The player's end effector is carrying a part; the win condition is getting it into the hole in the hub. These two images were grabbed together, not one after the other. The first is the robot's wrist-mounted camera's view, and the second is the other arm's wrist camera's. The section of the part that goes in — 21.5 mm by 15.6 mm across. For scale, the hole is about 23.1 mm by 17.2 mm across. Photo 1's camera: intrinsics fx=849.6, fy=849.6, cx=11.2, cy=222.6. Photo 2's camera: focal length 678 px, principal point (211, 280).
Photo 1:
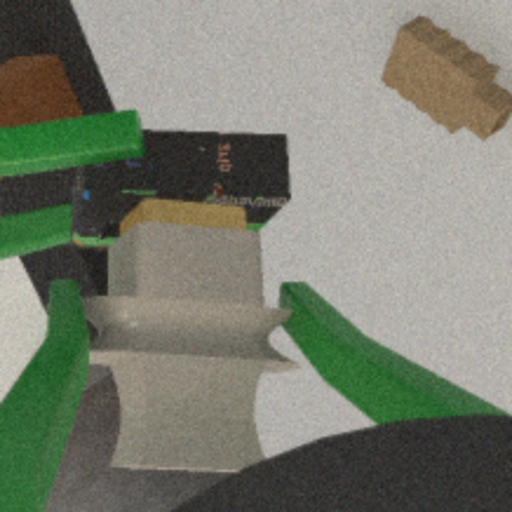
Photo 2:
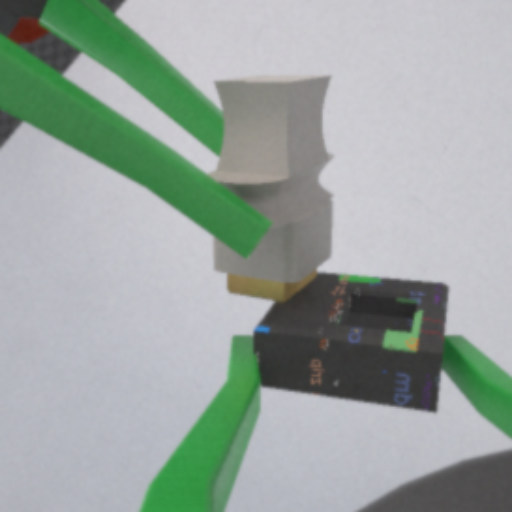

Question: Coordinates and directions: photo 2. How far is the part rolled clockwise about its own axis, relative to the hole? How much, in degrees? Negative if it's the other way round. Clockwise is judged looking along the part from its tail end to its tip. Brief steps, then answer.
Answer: Across its tip, its midline runs from (248, 281) to (300, 289)
Matched to the hole, that would run from (246, 282) to (301, 287)
So it's rolled about 10° clockwise
So: 10

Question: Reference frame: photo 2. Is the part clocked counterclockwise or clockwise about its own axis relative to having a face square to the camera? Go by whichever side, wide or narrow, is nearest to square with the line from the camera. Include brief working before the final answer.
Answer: Across its tip, its midline runs from (248, 281) to (300, 289)
Square to the camera, that would run from (244, 285) to (302, 285)
So it's rolled about 25° clockwise
So: Clockwise

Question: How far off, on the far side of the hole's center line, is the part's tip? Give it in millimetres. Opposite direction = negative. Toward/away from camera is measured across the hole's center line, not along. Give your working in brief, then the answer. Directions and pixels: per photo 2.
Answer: Photo 2: tip at (273, 285), hole at (378, 309)
Photo 1: tip at (180, 213), hole at (150, 235)
Let g be the gap along the axis, d the offset away from photo 2's camera, and s the offset to the right in photo 2
s ≈ -26.4 mm
In photo 2 it looks 4.3 mm out along the axis: 0.93 g + 0.37 d + 0.03 s = 4.3
In photo 1 it looks 6.2 mm across the axis (right is positive): 1.0 d + 0.02 s = 6.2
Solving: g = 2.8 mm, d = 6.7 mm
So: 6.7

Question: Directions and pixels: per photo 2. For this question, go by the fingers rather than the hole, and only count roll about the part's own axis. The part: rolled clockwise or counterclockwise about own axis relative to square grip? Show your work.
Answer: Across its tip, its midline runs from (248, 281) to (300, 289)
Square in the fingers, that would run from (246, 282) to (301, 287)
So it's rolled about 10° clockwise
So: Clockwise

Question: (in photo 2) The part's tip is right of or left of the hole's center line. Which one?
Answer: Left

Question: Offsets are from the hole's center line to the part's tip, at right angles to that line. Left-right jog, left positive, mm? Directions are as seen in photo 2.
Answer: -26.4 mm
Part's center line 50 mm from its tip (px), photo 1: (186, 461)
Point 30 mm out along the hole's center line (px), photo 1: (152, 360)
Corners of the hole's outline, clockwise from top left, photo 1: (106, 223), (206, 227), (191, 246), (99, 243)
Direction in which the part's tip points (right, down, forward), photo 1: [0.04, -0.96, 0.29]
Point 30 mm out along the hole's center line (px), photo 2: (386, 187)
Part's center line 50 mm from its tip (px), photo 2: (274, 84)
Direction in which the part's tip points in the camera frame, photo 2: [0.02, 0.94, 0.33]
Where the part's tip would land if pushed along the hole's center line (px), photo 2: (273, 295)
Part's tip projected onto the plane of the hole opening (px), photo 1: (180, 200)

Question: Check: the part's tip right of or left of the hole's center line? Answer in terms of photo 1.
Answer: Right

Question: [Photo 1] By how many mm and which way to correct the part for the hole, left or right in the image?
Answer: 6.7 mm left
